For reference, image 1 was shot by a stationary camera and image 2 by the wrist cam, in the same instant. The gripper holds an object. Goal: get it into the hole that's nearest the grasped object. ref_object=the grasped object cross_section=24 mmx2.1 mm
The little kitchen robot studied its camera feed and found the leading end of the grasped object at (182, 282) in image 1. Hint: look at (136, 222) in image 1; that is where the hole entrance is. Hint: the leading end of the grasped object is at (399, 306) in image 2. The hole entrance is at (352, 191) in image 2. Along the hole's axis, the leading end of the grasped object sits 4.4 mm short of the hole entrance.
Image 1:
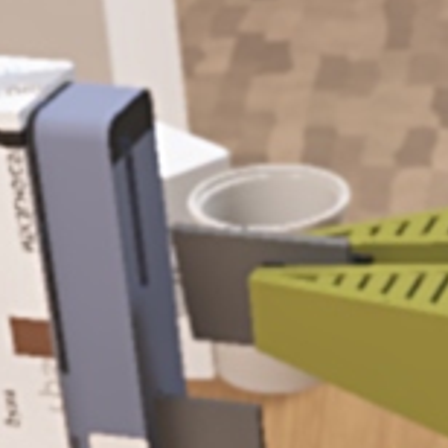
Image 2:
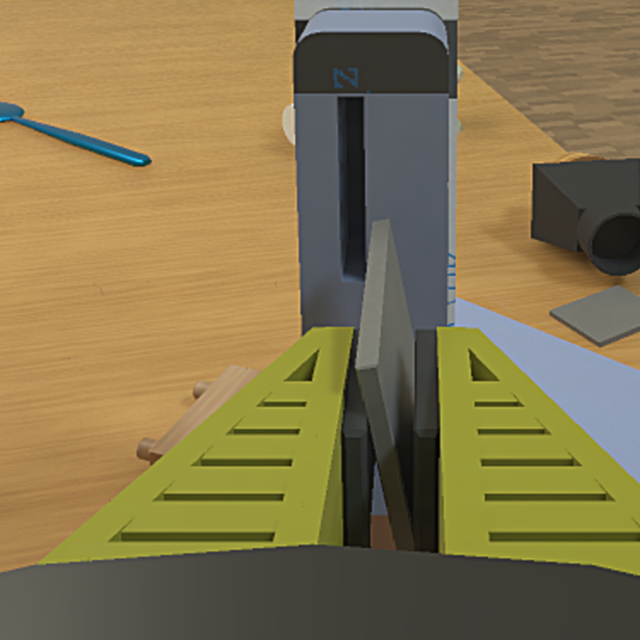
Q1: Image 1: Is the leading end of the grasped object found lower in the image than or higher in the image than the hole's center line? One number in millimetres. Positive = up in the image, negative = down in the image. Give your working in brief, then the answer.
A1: Leading end at (182, 282), hole at (136, 222)
Gap along the axis ≈ 4.4 mm
Pushed straight in, it lands at (159, 280)
Its miss has a component of 55.1 px down in the image
Scale that way ≈ 5.81 px/mm
Offset = 55.1 / 5.81 = 9.5 mm
So: -9.5
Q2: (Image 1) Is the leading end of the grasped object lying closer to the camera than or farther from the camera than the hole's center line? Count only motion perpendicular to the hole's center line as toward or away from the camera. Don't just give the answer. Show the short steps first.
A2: Image 1: leading end at (182, 282), hole at (136, 222)
Image 2: leading end at (399, 306), hole at (352, 191)
Let g be the gap along the axis, d the offset away from image 1's camera, and s the offset downward in image 1
s ≈ 9.5 mm
In image 1 it looks 8.6 mm out along the axis: 0.92 g + 0.4 d - 0.01 s = 8.6
In image 2 it looks 8.4 mm across the axis (right is positive): 0.96 d - 0.28 s = 8.4
Solving: g = 4.4 mm, d = 11.5 mm
So: farther
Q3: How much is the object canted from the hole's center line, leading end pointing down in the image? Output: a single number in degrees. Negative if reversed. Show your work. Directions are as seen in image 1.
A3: Leading end at (182, 282)
10 mm back along its center line: (236, 287)
If it were straight, that would be at (236, 287)
The difference has a component of 0.0 px down in the image
At about 5.76 px/mm, that's 0.0 / 5.76 = 0.0 mm
Its back end leans asin(0.0 / 10) = 0° that way
So: 0
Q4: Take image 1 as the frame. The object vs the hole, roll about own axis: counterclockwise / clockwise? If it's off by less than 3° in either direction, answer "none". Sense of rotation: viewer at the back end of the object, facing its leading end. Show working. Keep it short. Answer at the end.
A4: Across its leading end, its midline runs from (170, 225) to (193, 337)
Matched to the hole, that would run from (175, 219) to (189, 343)
So it's rolled about 10° counterclockwise
So: counterclockwise
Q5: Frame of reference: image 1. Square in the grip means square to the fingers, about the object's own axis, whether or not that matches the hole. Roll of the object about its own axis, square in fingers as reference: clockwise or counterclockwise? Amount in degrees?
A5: counterclockwise, 10°
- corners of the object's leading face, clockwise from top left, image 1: (172, 222), (195, 333), (191, 340), (168, 229)
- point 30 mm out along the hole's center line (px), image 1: (303, 237)
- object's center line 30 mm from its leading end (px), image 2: (391, 465)
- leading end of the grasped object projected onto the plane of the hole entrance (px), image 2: (399, 289)
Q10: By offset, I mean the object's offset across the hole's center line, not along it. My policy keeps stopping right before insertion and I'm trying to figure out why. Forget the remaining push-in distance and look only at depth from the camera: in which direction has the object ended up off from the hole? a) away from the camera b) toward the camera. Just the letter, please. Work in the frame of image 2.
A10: a
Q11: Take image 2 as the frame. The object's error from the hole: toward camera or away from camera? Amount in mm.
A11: Away from camera, 13.0 mm.
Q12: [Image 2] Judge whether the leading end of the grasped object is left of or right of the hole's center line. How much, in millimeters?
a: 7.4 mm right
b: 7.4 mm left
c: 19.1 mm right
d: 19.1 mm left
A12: a
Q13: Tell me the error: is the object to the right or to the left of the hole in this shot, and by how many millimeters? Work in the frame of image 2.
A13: To the right, 7.4 millimeters
